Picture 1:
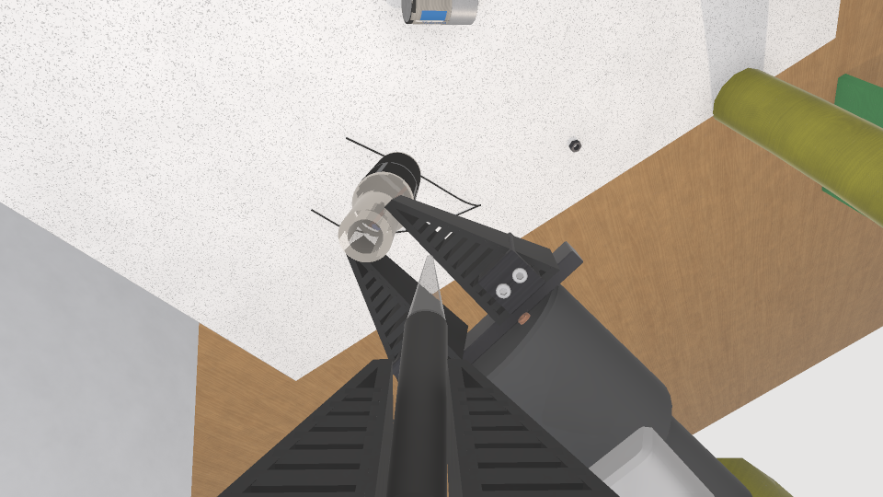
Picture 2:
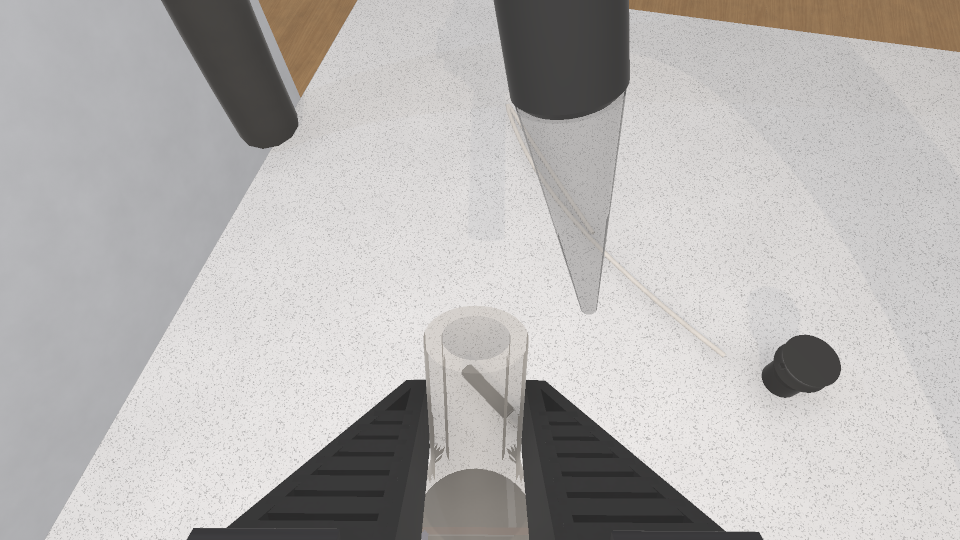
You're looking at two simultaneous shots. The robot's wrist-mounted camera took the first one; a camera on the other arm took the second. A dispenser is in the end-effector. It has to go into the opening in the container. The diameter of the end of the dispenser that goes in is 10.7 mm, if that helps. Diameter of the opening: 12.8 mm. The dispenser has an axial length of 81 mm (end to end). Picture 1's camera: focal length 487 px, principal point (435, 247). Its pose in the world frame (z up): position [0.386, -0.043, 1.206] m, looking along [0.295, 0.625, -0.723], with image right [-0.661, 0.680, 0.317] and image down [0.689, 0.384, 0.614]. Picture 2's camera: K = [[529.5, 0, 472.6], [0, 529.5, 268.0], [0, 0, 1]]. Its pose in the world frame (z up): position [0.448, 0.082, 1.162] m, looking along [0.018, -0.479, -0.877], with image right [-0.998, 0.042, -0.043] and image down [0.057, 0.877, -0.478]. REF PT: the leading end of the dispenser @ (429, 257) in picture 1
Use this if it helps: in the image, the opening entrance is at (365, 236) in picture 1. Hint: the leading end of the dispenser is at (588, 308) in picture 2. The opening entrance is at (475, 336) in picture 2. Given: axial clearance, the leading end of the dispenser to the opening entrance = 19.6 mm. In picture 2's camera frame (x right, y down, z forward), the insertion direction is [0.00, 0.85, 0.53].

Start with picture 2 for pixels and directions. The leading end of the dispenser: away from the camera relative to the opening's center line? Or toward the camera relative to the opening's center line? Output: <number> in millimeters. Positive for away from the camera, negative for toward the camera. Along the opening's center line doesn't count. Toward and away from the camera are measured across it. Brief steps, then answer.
Picture 2: tip at (588, 308), opening at (475, 336)
Picture 1: tip at (429, 257), opening at (365, 236)
Let g be the gap along the axis, d the offset away from picture 2's camera, and s the offset to the right in picture 2
s ≈ 17.3 mm
In picture 2 it looks 3.9 mm out along the axis: 0.77 g + 0.63 d - 0.07 s = 3.9
In picture 1 it looks 20.9 mm across the axis (right is positive): -0.94 d + 0.35 s = 20.9
Solving: g = 19.6 mm, d = -15.8 mm
Final answer: -15.8
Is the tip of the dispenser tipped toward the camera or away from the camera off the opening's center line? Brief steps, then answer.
If it were straight, the dispenser would be seen about 54° from end-on
It's seen about 42° from end-on
Its rear end leans 54 - 42 = 12° toward the camera, so its tip points away from the camera
Final answer: Away
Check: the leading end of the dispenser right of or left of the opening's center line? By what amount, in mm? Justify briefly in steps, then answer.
Tip at (588, 308), opening at (475, 336)
Gap along the axis ≈ 19.6 mm
Pushed straight in, it lands at (574, 410)
Its miss has a component of 102.1 px right
Scale that way ≈ 5.91 px/mm
Offset = 102.1 / 5.91 = 17.3 mm
Final answer: Right, 17.3 mm
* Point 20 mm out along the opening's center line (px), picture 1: (355, 254)
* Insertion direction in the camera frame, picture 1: [0.02, -0.31, 0.95]
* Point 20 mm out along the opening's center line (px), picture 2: (476, 242)
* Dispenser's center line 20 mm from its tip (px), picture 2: (577, 188)
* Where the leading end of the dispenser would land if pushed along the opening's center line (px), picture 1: (431, 239)
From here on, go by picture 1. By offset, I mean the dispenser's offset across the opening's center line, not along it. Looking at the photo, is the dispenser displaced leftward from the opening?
No
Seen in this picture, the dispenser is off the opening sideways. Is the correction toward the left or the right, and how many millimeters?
Toward the left, 22.6 mm
